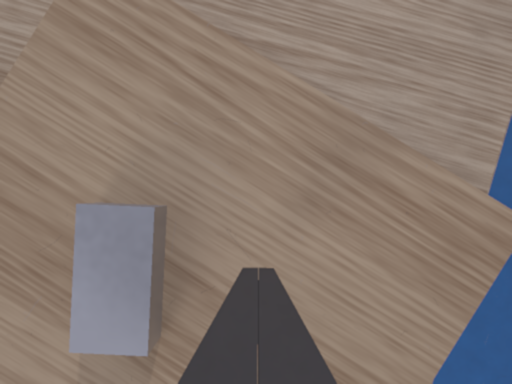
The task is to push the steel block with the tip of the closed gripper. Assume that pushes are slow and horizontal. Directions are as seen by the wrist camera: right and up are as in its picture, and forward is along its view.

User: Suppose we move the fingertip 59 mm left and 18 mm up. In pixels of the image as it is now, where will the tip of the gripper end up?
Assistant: (126, 233)

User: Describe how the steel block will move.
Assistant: It slides, and turns counterclockwise by about 35° (seen from above).

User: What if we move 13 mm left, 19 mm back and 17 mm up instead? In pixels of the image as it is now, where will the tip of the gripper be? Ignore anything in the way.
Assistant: (224, 242)

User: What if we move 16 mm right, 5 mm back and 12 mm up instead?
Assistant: (294, 247)
